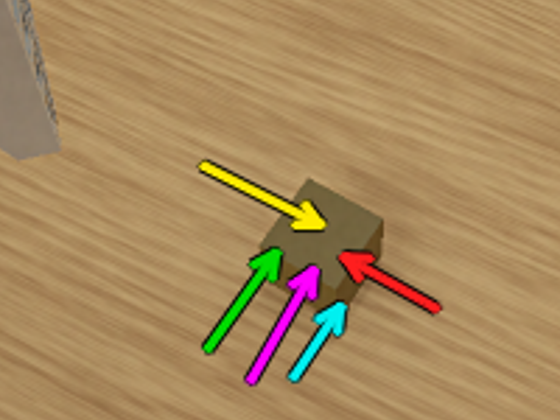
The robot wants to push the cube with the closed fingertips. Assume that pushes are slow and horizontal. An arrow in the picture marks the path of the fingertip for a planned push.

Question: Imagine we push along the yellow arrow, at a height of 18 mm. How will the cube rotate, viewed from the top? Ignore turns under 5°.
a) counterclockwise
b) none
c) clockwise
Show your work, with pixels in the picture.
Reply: The push goes from (203, 165) to (320, 224).
In the picture, it goes mostly right.
The center of mass is at (323, 250). Projected to the push's height, it's at (322, 246).
The push's line passes above the center of mass.
Pushing right, above the center of mass, turns it clockwise.
Answer: c
